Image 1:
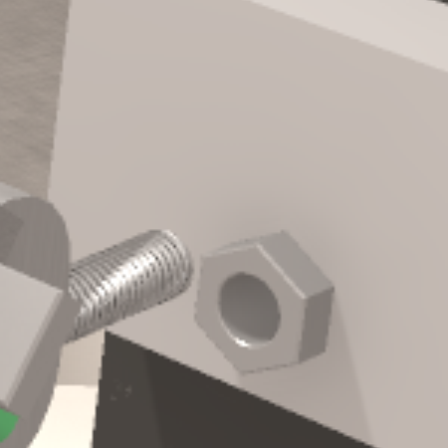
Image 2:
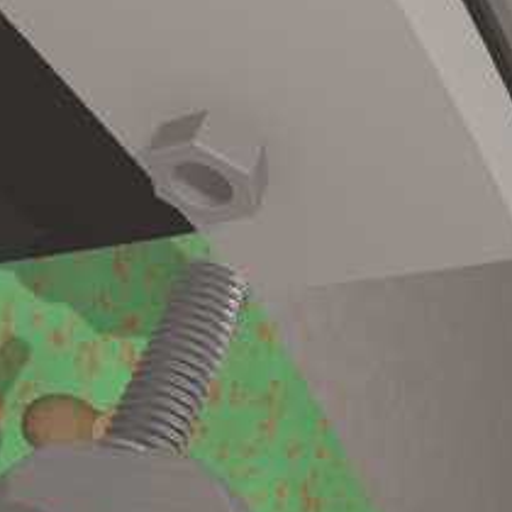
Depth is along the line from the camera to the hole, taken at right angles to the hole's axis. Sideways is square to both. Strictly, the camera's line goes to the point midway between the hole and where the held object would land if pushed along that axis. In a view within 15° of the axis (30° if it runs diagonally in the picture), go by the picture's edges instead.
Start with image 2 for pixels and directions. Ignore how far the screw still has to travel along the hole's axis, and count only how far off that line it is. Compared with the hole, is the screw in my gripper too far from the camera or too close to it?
It's too close to the camera.
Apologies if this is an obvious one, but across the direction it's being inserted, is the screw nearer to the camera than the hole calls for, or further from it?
nearer
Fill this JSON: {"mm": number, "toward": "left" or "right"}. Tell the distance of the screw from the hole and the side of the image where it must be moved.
{"mm": 7.6, "toward": "left"}
